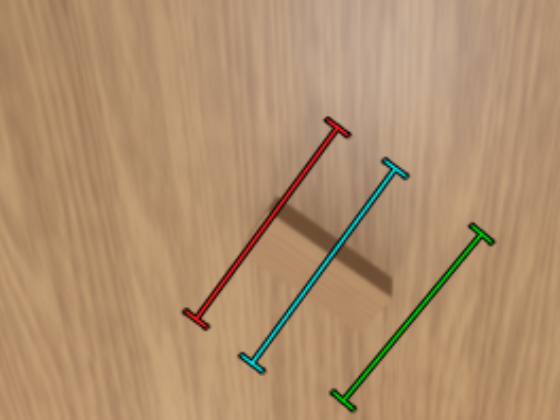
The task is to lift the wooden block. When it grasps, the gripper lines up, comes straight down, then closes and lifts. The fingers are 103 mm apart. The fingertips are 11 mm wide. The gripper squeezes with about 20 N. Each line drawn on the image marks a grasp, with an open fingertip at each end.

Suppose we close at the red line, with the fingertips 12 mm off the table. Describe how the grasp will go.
It's held firmly, and lifts cleanly.
